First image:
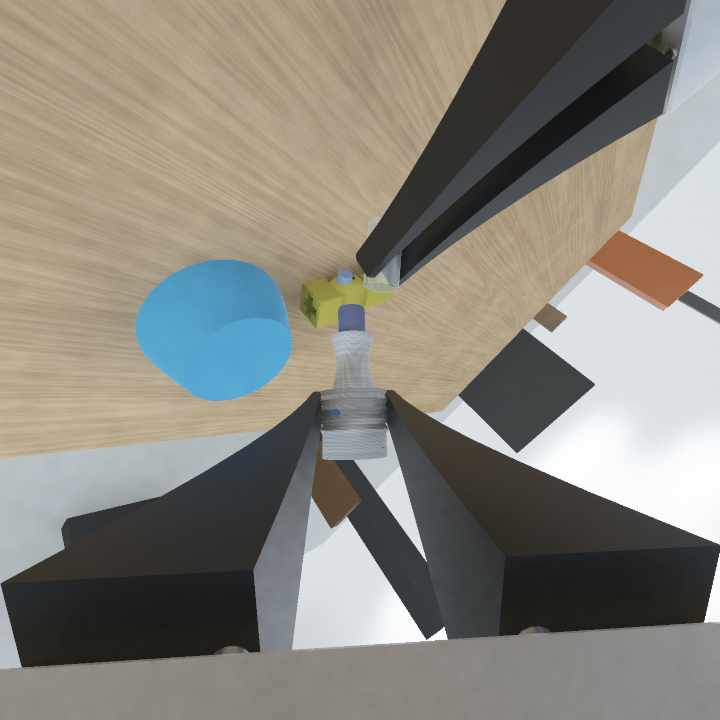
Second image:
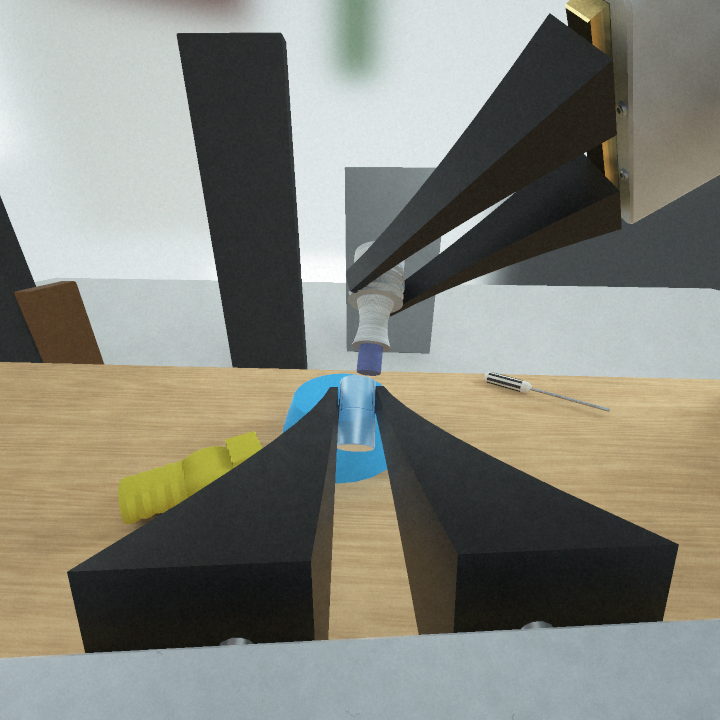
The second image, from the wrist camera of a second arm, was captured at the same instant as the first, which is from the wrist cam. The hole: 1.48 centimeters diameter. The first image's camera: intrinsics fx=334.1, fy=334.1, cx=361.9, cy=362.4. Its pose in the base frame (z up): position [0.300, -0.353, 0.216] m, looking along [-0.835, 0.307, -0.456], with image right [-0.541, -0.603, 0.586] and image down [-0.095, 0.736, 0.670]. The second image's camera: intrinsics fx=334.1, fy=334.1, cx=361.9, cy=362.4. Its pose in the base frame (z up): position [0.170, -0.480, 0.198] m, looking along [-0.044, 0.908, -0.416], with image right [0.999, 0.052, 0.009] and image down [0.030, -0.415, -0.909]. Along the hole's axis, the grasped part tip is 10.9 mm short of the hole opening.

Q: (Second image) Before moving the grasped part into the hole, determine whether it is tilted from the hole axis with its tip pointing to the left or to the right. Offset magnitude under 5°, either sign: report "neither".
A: neither

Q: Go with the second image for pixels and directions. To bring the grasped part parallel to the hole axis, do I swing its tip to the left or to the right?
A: right

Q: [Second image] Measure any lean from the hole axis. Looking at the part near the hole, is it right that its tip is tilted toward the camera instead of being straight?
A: No

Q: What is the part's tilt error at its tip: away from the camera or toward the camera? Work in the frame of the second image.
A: The tip is off by 10° away from the camera.

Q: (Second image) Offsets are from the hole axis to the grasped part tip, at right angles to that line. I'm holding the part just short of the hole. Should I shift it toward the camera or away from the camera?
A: I should shift it toward the camera.

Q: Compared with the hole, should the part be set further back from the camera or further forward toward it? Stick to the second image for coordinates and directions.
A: Further forward
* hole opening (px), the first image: (381, 287)
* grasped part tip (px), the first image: (351, 308)
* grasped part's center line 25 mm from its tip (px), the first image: (352, 357)
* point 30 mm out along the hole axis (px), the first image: (376, 348)
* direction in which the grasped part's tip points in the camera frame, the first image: [-0.03, -0.98, 0.20]
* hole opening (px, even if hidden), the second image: (358, 382)
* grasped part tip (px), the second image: (368, 373)
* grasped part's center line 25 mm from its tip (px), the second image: (372, 329)
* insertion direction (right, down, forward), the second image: [-0.05, 0.90, -0.42]
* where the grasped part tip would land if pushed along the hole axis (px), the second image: (367, 391)
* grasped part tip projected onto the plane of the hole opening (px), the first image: (353, 287)
